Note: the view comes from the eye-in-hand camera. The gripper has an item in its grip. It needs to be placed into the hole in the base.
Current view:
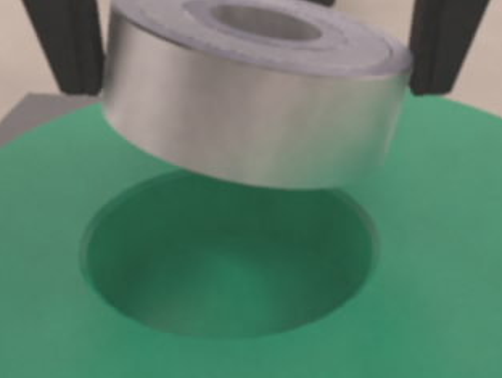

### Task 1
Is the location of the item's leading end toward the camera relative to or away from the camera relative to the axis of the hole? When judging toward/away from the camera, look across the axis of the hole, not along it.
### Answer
Away
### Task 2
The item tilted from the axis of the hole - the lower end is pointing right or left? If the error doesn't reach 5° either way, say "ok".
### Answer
Left
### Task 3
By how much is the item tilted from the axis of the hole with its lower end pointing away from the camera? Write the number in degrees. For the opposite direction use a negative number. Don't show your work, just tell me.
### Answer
-5
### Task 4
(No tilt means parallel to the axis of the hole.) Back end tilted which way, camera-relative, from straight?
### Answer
Away from the camera.
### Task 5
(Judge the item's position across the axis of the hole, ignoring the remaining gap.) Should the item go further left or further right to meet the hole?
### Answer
left
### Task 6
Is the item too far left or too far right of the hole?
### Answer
right
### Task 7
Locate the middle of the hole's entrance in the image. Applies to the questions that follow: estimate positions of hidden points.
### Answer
[230, 236]
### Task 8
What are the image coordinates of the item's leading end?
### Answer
[246, 121]
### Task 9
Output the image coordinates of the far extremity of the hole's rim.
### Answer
[229, 166]
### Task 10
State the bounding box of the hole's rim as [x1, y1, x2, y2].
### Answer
[85, 166, 372, 334]
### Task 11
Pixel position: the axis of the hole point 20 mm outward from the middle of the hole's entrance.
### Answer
[224, 79]
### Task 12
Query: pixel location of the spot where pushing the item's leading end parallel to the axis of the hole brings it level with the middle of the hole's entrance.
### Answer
[247, 201]
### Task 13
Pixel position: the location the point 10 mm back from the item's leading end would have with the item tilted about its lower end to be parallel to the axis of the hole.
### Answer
[244, 39]
